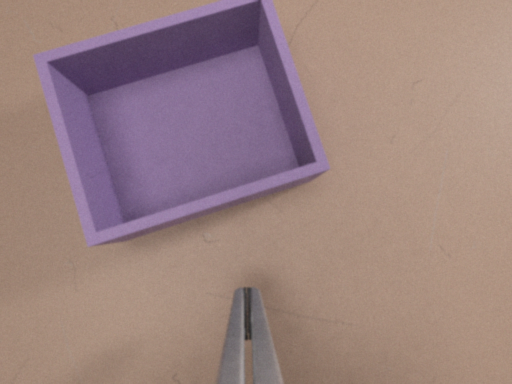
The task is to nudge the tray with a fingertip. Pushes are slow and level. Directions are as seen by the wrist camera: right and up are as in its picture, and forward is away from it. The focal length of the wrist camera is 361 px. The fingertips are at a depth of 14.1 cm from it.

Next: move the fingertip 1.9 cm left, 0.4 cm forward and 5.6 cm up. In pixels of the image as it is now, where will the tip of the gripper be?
(200, 148)

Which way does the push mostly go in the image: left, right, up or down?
up

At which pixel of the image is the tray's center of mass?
(191, 128)

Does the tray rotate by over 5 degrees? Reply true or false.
false
